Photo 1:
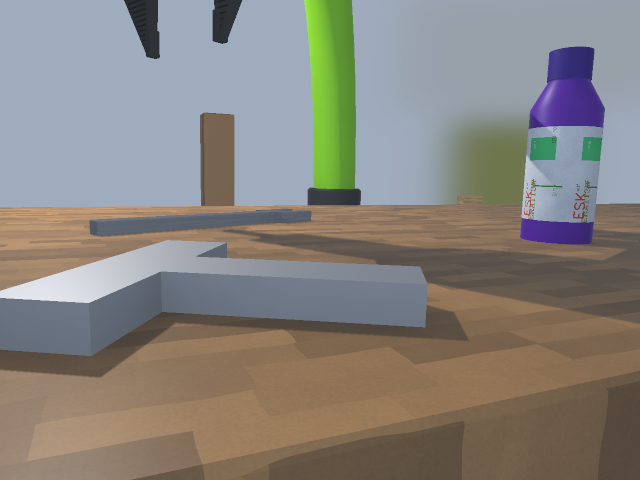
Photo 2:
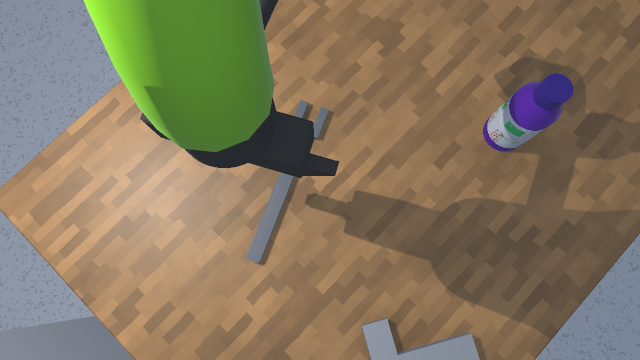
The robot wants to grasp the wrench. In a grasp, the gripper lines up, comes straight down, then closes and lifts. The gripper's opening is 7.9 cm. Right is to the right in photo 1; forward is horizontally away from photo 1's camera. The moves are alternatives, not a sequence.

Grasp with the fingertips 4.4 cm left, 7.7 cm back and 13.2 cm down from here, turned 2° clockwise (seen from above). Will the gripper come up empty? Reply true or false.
true

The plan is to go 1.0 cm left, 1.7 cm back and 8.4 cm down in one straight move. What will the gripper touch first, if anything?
Nothing

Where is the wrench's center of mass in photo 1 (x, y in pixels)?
(222, 219)

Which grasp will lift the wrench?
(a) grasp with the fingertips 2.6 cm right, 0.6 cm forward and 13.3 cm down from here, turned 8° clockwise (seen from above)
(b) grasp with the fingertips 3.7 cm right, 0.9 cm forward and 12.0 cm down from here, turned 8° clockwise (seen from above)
(a)

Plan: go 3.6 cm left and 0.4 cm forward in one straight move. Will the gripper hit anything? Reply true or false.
false

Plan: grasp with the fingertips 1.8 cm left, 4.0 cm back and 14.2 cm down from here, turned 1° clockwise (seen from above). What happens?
A finger hits the table on the way in.

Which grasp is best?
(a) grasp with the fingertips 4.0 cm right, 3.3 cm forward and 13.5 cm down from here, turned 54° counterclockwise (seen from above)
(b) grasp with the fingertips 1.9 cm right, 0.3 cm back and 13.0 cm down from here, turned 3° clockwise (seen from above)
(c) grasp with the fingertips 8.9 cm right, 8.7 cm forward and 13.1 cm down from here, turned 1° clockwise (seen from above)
(b)

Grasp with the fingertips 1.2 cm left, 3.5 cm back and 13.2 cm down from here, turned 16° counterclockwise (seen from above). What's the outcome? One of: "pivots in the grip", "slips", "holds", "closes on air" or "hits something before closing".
pivots in the grip
